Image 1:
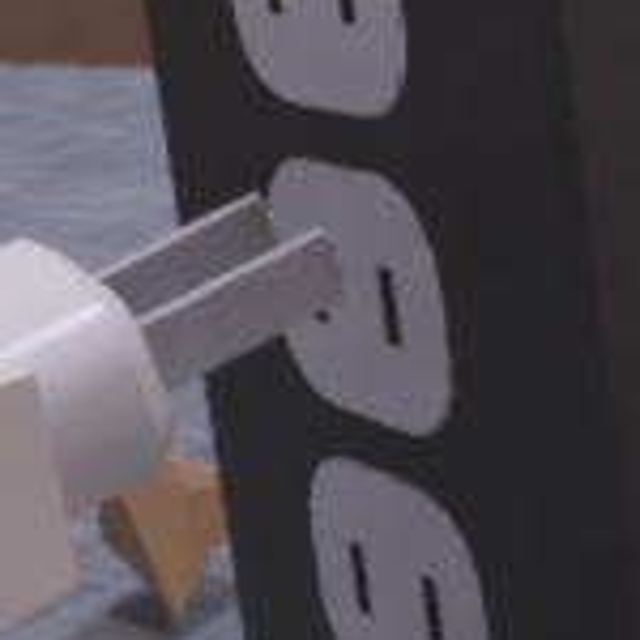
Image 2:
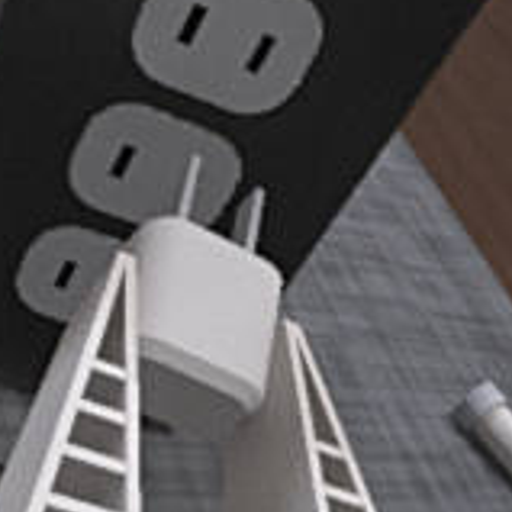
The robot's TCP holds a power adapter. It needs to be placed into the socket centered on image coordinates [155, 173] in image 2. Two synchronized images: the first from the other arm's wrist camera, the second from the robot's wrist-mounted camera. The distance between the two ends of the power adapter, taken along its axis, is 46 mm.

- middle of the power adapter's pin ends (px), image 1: (304, 242)
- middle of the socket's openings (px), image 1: (352, 295)
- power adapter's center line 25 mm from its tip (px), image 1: (45, 374)
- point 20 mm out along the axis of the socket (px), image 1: (156, 353)
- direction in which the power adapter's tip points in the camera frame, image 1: [0.85, -0.43, 0.30]
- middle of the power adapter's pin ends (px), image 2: (220, 182)
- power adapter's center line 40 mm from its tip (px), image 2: (180, 364)
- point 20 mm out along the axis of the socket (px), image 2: (155, 241)
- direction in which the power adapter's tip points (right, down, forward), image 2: [0.17, -0.78, 0.60]
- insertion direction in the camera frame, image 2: [-0.02, -0.68, 0.73]
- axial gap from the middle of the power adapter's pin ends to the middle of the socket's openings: 8.7 mm
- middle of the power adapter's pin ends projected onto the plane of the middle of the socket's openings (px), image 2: (218, 154)
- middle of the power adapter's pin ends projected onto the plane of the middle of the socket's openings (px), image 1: (390, 217)
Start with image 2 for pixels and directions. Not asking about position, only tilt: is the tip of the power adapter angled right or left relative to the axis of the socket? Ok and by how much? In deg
right, 12 degrees
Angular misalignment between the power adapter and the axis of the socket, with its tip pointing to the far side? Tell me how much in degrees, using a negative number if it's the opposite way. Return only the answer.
-9
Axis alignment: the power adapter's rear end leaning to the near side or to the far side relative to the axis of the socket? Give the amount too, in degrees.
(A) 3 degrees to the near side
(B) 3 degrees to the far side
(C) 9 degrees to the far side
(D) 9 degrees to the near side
C
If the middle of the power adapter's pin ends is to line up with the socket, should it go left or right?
left
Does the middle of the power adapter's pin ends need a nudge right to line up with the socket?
no
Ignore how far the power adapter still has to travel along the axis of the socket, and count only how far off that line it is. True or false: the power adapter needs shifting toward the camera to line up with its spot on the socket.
False
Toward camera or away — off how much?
3.5 mm toward the camera.
